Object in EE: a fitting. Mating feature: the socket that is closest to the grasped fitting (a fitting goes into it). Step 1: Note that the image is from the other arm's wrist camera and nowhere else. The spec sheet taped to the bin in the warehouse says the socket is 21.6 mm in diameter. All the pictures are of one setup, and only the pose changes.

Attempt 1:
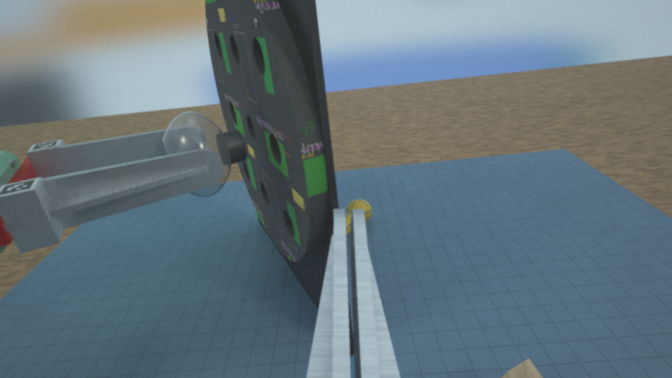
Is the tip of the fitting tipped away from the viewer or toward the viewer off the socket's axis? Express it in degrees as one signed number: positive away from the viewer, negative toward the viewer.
0

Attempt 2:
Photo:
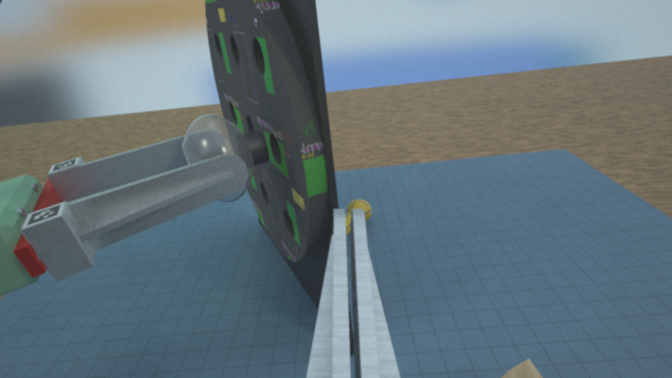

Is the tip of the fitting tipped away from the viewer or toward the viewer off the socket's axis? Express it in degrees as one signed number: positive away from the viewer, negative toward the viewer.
-1

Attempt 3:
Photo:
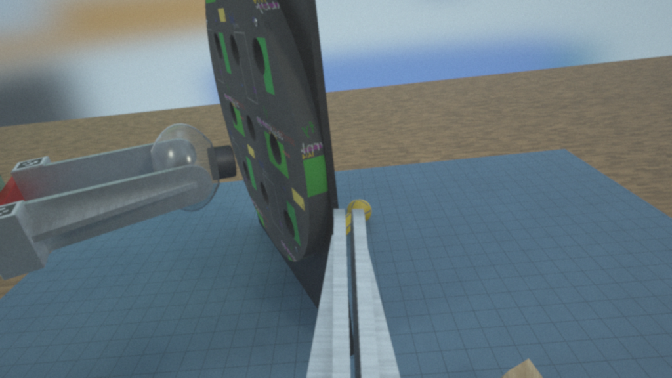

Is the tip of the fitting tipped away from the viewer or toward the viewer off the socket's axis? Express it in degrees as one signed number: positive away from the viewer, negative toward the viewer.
-1

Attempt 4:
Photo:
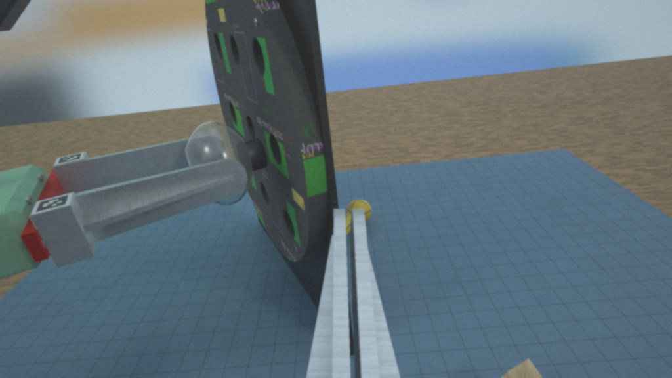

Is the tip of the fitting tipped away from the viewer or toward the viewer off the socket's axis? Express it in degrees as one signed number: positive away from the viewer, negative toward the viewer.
0

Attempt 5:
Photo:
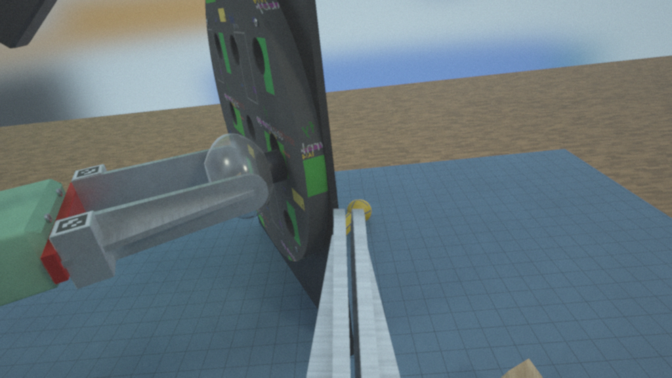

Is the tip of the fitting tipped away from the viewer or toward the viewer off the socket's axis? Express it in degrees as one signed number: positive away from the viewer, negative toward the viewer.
-2

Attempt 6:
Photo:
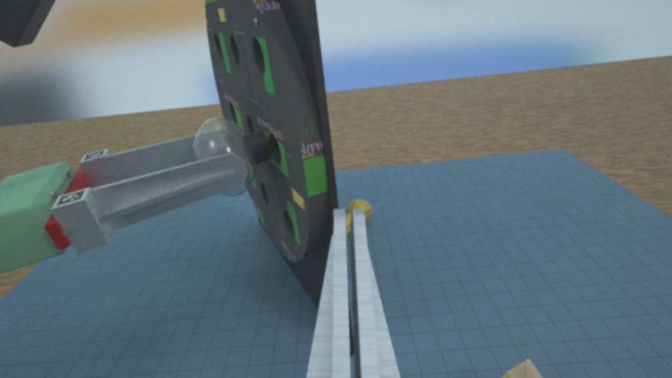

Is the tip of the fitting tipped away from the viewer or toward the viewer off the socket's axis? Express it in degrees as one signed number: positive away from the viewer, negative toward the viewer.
-7

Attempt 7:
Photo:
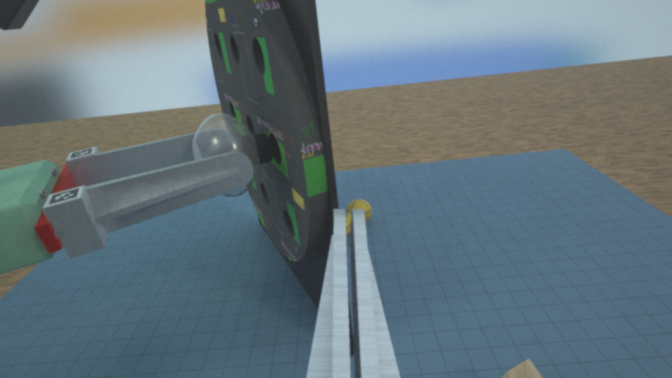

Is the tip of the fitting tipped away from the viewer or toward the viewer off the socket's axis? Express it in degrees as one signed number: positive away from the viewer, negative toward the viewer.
6

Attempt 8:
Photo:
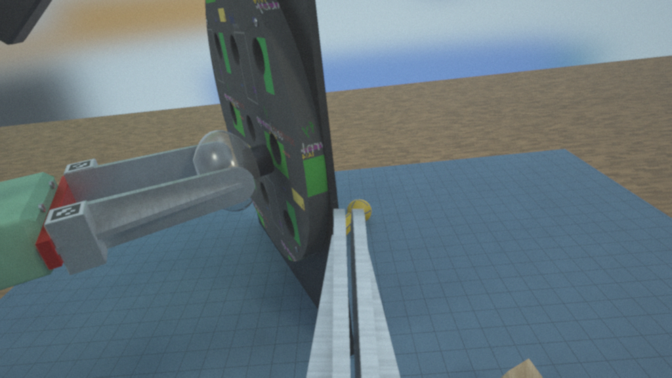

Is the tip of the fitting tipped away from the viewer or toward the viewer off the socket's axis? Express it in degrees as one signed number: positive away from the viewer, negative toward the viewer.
0
